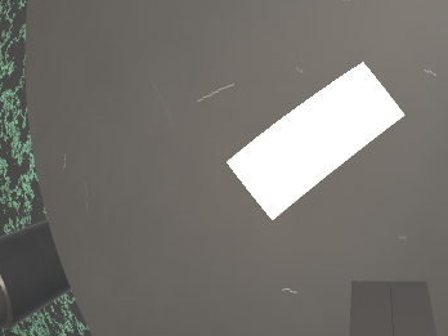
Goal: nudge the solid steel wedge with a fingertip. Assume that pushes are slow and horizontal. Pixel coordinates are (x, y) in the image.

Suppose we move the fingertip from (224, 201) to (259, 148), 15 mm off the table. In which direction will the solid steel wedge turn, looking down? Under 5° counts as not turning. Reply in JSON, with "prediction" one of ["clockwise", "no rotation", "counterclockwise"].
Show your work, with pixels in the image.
In the image, it goes mostly up.
The center of mass is at (303, 149).
The push's line passes left of the center of mass.
Pushing up, left of the center of mass, turns it clockwise.
Answer: {"prediction": "clockwise"}
